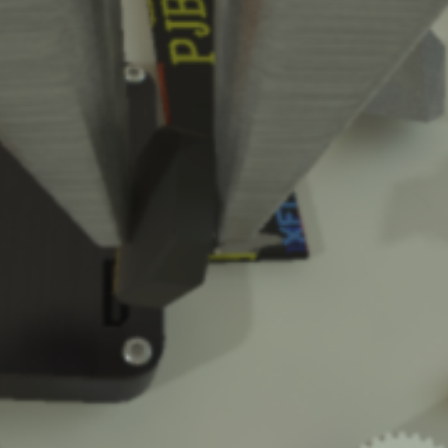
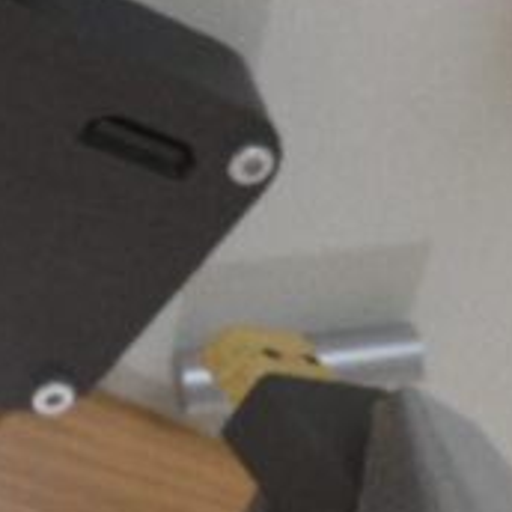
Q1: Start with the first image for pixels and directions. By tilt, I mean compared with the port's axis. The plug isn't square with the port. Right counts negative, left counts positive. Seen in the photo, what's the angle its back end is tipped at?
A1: -11°
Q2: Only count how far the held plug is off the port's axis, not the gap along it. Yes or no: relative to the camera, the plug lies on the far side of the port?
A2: No
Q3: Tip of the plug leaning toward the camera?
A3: No
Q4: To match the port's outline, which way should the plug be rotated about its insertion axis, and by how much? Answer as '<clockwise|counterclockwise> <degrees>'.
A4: counterclockwise 3
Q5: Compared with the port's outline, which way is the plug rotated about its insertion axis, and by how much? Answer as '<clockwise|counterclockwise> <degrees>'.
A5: clockwise 3
